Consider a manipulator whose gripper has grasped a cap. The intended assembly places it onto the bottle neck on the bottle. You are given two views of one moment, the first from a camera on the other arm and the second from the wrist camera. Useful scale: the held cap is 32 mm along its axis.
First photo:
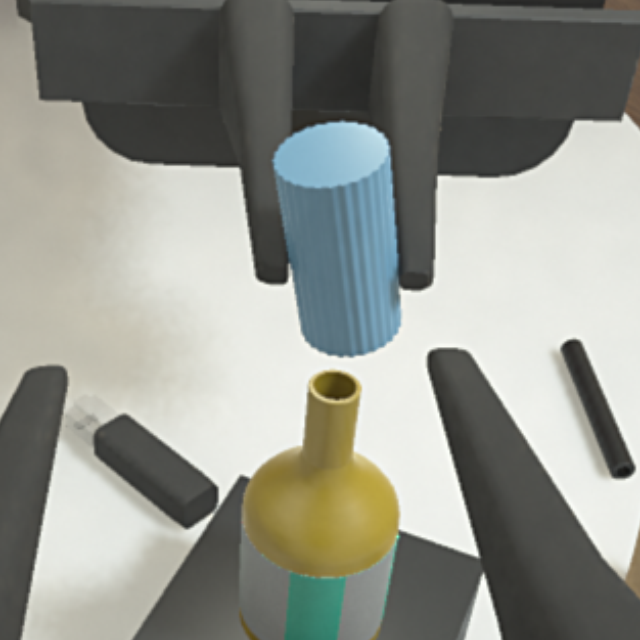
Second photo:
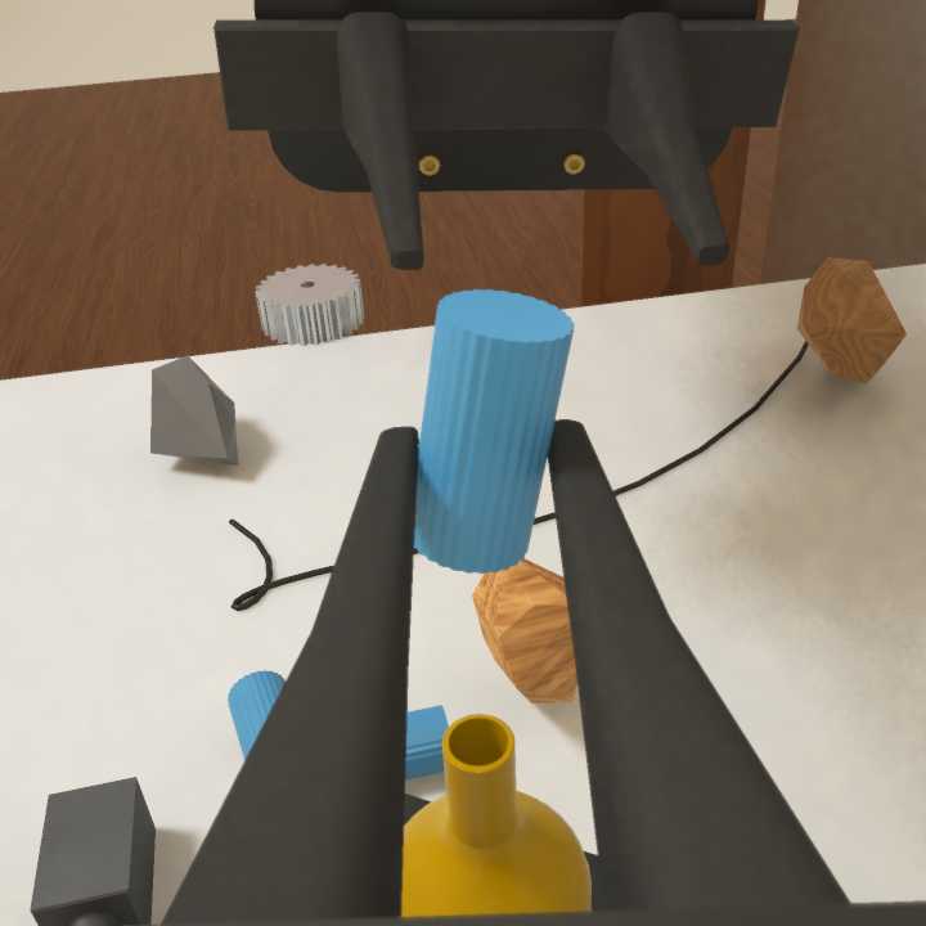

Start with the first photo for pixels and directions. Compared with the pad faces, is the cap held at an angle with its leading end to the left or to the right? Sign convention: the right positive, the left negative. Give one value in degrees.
11
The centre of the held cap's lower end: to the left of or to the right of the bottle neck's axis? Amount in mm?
1.5 mm right
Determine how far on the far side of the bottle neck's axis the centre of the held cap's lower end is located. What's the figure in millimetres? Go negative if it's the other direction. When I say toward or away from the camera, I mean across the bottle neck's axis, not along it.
-13.5
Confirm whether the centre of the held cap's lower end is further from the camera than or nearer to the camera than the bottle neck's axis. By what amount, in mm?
13.5 mm nearer
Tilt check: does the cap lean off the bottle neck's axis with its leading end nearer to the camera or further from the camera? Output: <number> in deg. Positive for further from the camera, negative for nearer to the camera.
6
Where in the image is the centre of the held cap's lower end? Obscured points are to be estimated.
(350, 322)
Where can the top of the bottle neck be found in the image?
(334, 385)
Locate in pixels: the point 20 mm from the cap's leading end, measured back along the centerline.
(338, 222)
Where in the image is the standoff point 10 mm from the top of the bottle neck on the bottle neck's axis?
(339, 343)
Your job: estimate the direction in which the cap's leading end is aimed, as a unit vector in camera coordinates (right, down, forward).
[0.18, 0.69, 0.70]
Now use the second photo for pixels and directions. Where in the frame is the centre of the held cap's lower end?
(468, 537)
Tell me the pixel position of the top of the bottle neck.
(478, 741)
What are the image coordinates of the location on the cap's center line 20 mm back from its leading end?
(490, 404)
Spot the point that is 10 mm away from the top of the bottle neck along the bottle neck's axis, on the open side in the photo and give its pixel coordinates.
(475, 691)
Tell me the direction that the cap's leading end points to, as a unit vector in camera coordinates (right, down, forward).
[-0.13, 0.86, 0.49]
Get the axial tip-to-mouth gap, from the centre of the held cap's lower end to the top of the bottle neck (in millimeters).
25.0
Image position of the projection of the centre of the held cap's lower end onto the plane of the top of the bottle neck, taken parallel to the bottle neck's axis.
(475, 668)
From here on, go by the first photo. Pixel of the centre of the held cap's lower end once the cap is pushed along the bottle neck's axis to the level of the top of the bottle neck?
(337, 435)
